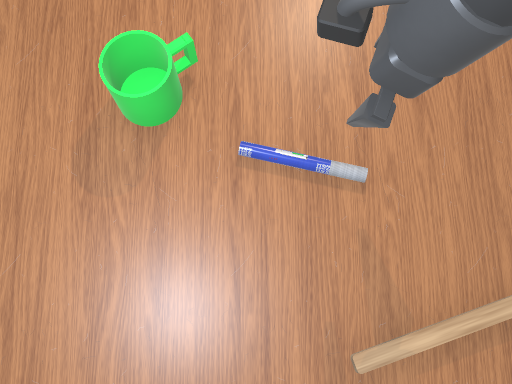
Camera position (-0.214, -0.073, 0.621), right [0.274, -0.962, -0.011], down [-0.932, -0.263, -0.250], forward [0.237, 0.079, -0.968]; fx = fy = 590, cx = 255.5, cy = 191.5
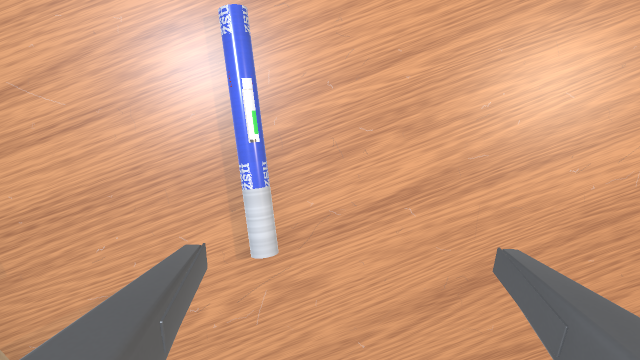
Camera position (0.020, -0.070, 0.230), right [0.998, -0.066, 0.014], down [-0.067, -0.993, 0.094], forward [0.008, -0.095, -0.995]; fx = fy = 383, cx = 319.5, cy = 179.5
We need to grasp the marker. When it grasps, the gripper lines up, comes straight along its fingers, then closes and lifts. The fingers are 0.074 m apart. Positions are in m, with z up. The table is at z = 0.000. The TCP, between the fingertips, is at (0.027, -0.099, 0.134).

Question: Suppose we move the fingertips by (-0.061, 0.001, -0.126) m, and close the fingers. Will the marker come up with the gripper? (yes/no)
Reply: yes

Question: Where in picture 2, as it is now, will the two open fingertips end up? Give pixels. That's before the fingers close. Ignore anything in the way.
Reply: (162, 197) and (289, 199)

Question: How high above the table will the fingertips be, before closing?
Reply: 0.008 m

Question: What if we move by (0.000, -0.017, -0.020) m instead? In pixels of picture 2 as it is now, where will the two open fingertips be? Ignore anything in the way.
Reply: (229, 289) and (466, 292)

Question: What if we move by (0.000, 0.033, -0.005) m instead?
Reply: (200, 125) and (483, 131)

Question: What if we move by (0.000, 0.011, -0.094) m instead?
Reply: (257, 179) and (406, 181)

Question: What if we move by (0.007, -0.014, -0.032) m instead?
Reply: (257, 266) and (472, 269)
